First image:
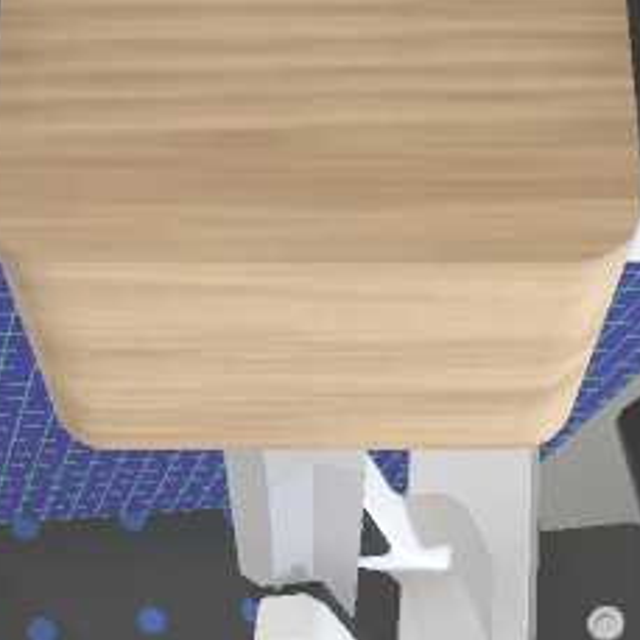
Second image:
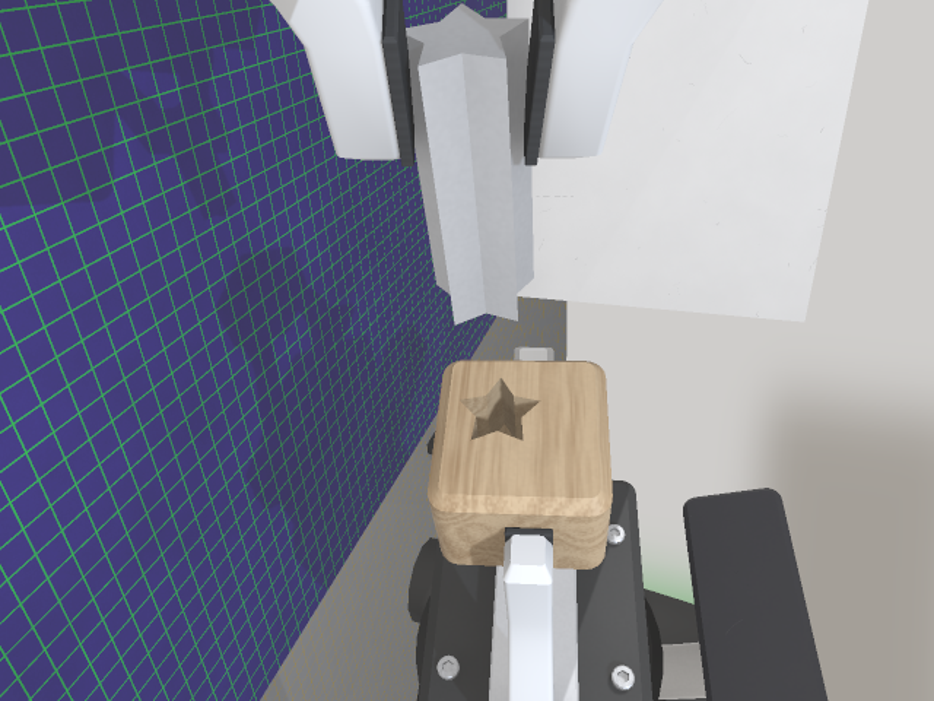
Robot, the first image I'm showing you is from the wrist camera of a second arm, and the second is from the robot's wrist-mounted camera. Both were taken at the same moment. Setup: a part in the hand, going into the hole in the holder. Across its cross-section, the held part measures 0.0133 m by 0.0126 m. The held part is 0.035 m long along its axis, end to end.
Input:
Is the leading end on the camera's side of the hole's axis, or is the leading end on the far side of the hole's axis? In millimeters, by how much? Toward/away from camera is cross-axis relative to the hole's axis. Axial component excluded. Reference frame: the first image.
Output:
0.2 mm to the far side
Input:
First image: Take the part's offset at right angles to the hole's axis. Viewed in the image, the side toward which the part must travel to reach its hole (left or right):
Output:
Left
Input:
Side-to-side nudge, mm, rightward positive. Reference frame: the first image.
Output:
-1.6 mm
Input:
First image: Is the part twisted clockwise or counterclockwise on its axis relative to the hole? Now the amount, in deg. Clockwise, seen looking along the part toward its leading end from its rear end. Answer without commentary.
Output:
5.0° counterclockwise
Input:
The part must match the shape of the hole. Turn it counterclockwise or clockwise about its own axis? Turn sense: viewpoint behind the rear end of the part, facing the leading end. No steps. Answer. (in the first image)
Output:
clockwise
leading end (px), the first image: (302, 422)
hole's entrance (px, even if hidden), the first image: (273, 208)
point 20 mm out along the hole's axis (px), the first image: (280, 369)
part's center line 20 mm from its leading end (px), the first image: (303, 520)
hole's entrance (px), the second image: (498, 411)
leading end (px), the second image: (485, 292)
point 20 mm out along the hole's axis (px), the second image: (491, 329)
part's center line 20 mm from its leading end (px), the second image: (473, 166)
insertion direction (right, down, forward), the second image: [0.08, 0.66, 0.75]
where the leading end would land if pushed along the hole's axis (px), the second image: (496, 419)
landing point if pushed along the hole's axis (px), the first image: (298, 205)
